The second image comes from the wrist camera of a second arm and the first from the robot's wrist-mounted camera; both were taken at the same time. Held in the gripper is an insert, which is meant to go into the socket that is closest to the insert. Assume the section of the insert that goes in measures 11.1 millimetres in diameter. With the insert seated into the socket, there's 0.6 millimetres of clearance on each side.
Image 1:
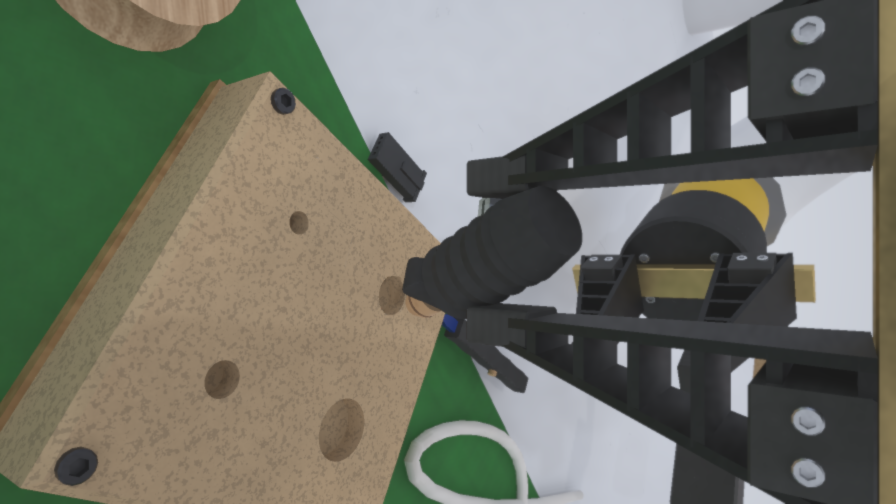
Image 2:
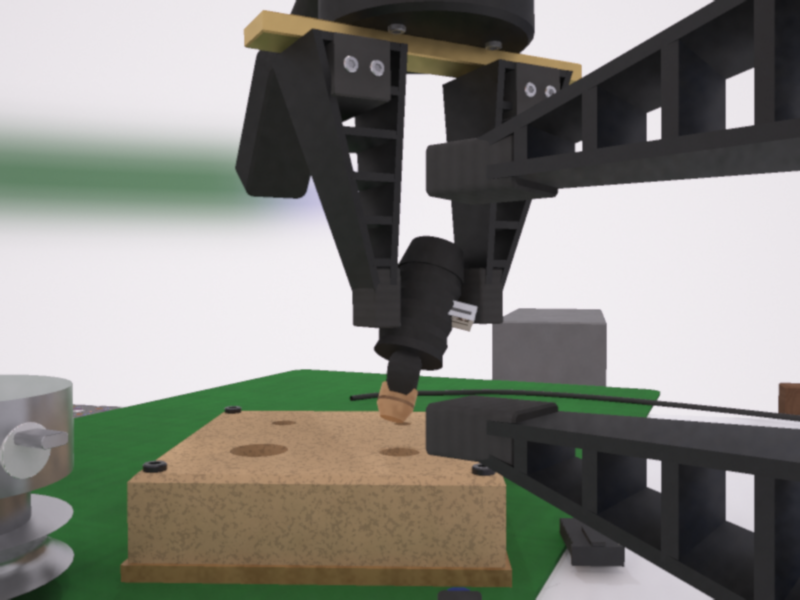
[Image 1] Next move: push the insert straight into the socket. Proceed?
No. Swing the insert's back end 22° down in the image and 16° away from the camera, pivoting on its tip. Move the insert 2.3 mm up in the image and 0.5 mm away from the camera. Then guide it straight in.
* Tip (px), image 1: (415, 304)
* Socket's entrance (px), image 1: (393, 295)
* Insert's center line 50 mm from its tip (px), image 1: (531, 234)
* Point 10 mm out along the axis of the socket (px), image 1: (417, 297)
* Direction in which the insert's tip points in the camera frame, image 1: [-0.60, 0.40, 0.69]
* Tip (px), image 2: (391, 419)
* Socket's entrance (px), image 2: (399, 451)
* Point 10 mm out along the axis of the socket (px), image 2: (399, 418)
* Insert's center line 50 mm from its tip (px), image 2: (431, 270)
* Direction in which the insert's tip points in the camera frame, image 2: [-0.25, 0.90, -0.35]
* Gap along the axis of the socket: 9.8 mm
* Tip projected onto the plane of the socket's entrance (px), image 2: (391, 451)
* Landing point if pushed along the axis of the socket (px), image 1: (391, 302)
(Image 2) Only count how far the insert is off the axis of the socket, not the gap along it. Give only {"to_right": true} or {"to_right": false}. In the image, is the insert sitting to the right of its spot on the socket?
{"to_right": false}
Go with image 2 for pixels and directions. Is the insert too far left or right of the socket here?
left
